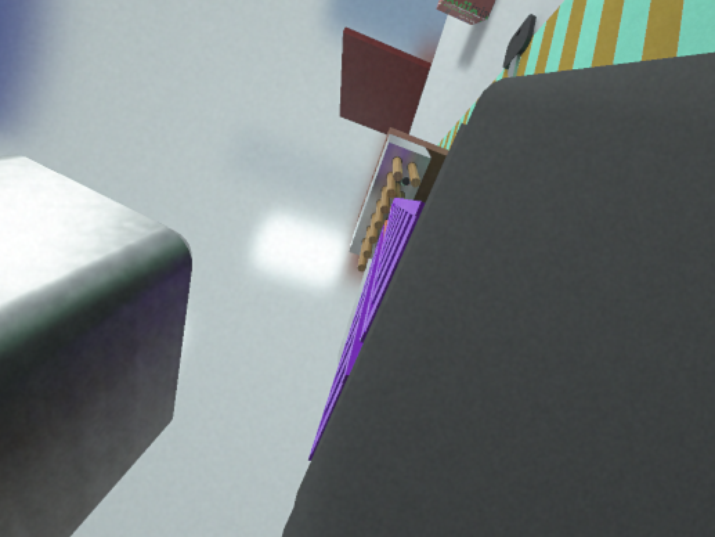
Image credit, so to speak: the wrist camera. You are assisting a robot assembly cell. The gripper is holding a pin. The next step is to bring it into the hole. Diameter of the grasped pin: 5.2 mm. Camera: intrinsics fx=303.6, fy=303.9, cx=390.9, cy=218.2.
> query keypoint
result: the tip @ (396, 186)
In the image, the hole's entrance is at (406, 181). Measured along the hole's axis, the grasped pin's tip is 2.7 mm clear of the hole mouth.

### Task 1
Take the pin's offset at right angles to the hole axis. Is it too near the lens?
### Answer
No
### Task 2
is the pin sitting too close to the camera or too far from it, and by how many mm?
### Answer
too far from the camera, 2 mm
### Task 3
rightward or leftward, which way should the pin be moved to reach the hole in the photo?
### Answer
rightward
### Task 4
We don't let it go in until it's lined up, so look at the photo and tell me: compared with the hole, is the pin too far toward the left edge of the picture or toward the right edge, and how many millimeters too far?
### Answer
Toward the left edge, 7 mm
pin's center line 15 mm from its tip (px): (396, 194)
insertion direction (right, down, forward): [0.01, -0.40, 0.92]
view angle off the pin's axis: 19°
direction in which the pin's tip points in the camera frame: [0.00, -0.43, 0.90]
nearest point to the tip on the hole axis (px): (406, 182)
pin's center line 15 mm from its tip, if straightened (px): (396, 193)
